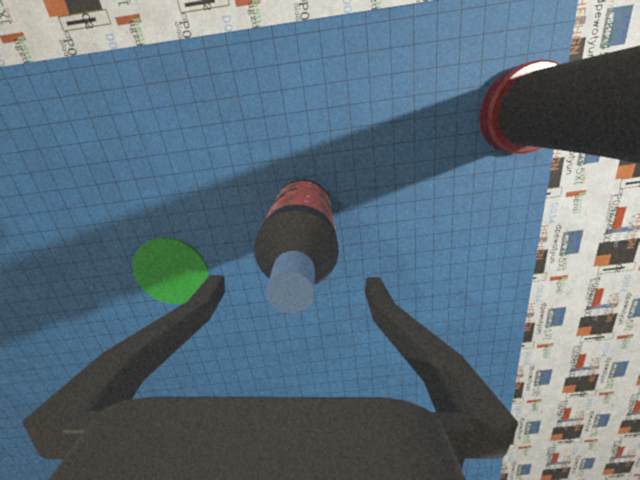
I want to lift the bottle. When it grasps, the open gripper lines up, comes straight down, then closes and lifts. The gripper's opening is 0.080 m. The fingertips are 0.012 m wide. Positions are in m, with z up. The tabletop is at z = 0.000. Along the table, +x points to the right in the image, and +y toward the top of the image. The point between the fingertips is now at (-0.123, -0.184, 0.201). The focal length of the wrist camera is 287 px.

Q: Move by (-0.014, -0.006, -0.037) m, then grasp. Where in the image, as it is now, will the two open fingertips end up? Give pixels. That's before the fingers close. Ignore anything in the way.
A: (221, 264) and (336, 266)

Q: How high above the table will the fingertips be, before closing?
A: 0.164 m

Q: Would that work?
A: Yes.

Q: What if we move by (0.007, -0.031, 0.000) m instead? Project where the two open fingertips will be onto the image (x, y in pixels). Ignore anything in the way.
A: (241, 328) and (373, 329)

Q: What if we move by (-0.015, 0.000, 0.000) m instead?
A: (197, 284) and (339, 286)

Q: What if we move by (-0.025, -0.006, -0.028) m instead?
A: (199, 271) and (320, 272)

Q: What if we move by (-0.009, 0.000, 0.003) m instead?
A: (206, 287) and (350, 289)
